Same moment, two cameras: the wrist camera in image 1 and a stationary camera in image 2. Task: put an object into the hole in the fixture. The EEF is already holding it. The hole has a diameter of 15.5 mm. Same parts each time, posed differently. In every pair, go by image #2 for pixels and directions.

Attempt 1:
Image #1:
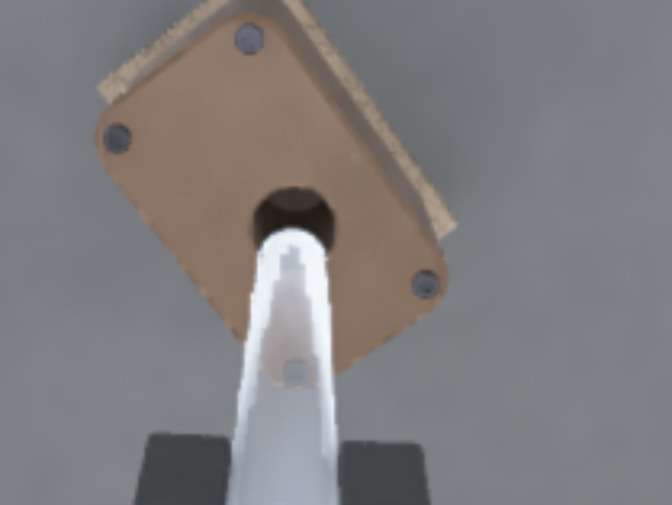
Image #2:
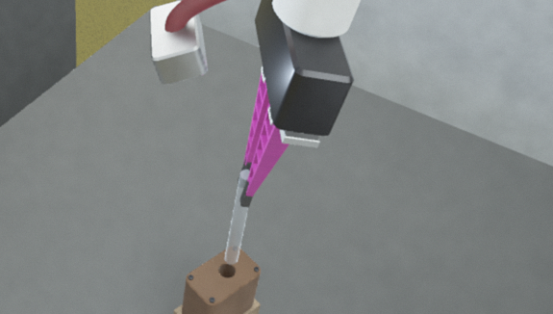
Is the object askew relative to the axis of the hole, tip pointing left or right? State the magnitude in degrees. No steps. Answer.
Left, 0.1 deg
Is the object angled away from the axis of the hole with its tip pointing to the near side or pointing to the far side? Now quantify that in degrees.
0.0 deg

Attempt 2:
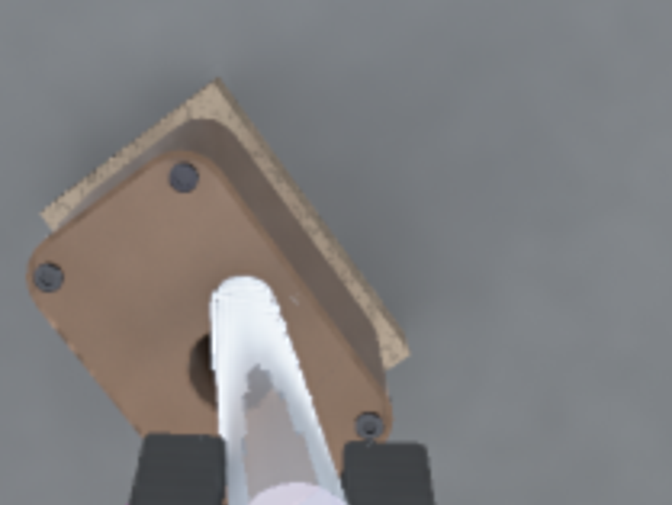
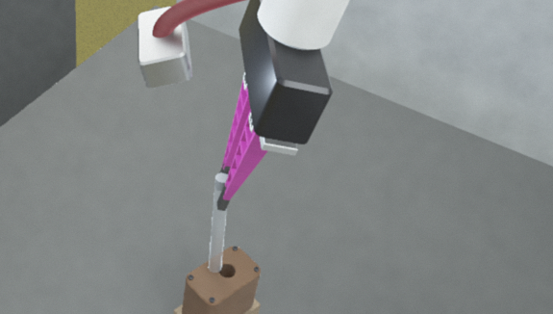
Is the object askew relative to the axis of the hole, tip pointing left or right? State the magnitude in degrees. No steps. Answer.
Right, 3.4 deg
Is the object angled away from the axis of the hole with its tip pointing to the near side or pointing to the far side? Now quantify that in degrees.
Near side, 4.4 deg

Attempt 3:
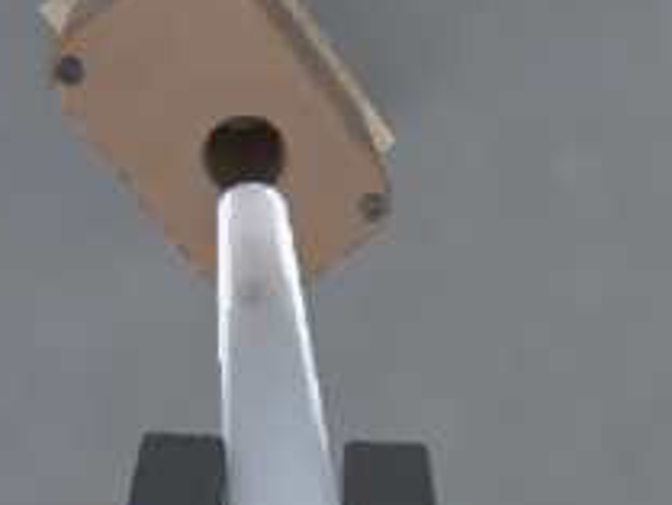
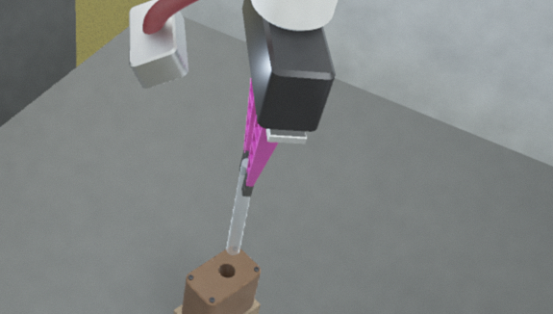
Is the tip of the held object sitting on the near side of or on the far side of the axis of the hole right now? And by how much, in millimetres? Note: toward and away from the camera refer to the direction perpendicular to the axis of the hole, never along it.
Far side, 0.9 mm
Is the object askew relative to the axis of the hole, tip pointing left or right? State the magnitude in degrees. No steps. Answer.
0.0 deg
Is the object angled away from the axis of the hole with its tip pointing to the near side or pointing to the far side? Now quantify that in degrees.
Near side, 0.1 deg

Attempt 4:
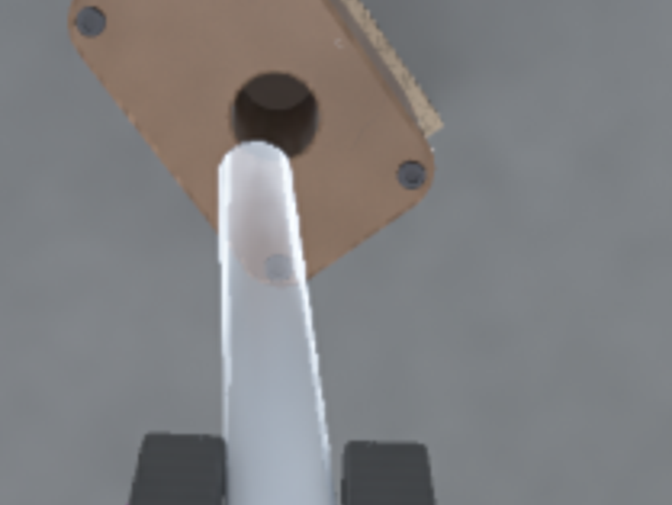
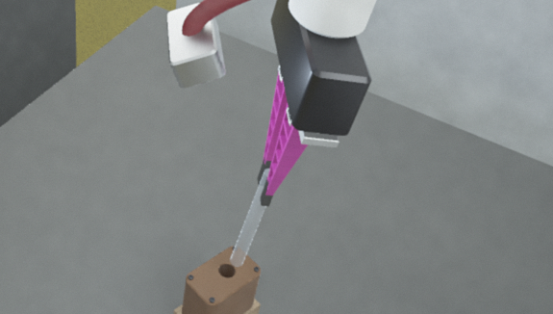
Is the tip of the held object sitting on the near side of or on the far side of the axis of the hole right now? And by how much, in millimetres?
Near side, 1.5 mm
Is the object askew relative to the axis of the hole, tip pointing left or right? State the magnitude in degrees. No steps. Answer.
Left, 7.5 deg
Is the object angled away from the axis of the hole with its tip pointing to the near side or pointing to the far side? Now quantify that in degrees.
Near side, 5.2 deg

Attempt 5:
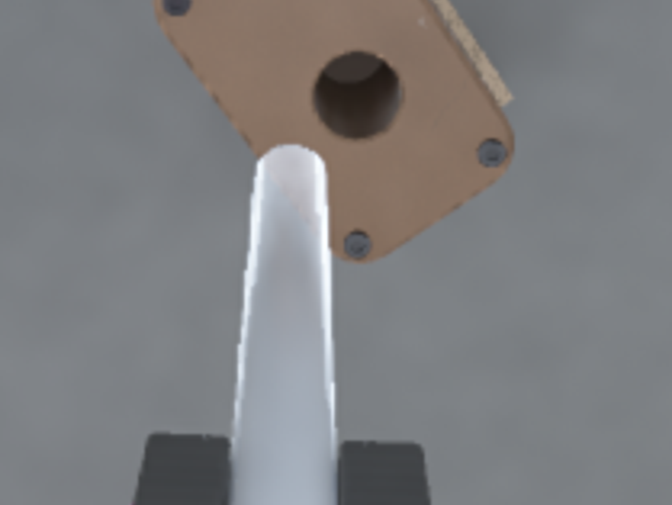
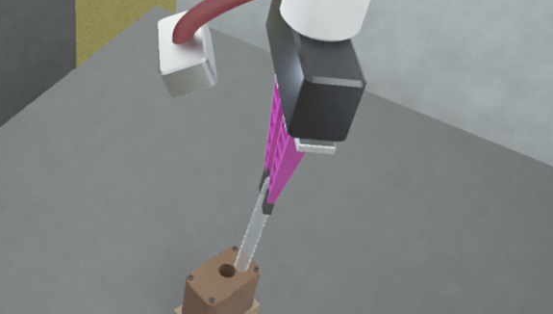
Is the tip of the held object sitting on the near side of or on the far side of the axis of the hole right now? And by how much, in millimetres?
Near side, 8.8 mm
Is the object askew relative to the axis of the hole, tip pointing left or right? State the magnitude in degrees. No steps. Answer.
Left, 5.7 deg
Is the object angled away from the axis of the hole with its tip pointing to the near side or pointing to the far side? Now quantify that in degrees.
Near side, 1.7 deg

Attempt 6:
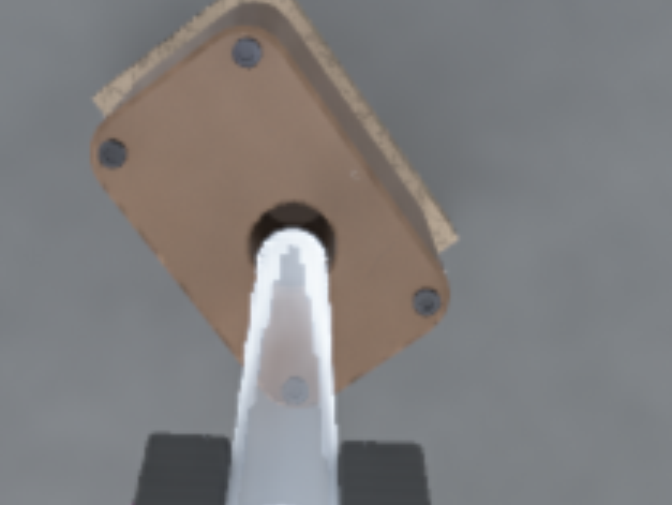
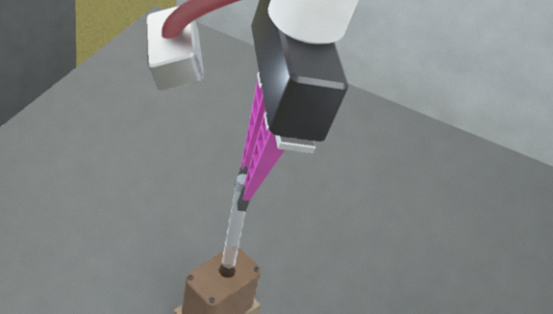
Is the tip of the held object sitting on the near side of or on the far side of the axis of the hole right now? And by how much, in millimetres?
0.0 mm
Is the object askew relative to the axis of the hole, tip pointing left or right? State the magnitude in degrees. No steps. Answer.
0.0 deg
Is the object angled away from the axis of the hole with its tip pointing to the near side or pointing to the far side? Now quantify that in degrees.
0.0 deg
